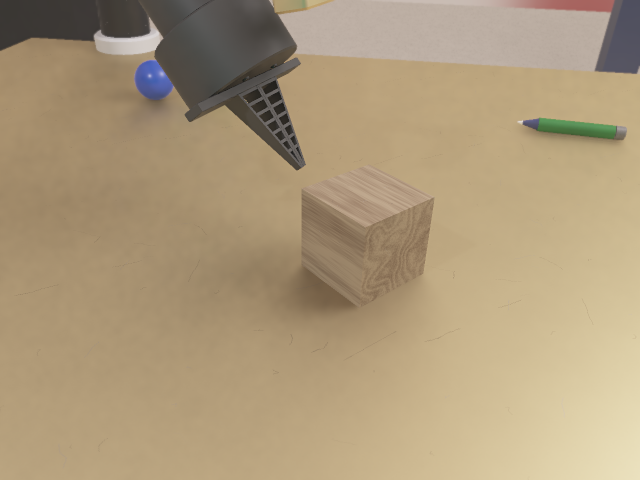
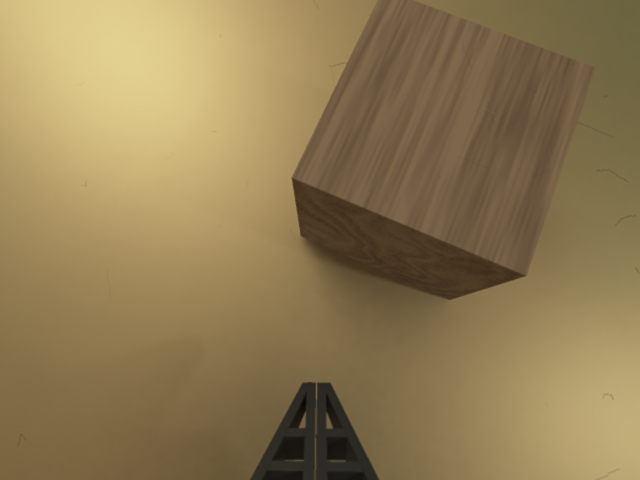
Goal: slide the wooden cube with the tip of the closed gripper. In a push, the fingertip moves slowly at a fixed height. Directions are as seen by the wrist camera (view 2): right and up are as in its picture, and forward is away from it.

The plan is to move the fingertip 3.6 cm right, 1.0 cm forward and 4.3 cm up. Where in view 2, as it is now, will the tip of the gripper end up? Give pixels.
[458, 209]

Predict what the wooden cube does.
It slides, and turns counterclockwise by about 15° (seen from above).

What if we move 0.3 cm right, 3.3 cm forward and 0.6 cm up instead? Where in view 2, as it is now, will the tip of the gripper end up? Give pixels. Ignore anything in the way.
[326, 333]

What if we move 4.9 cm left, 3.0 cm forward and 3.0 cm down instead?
[152, 454]
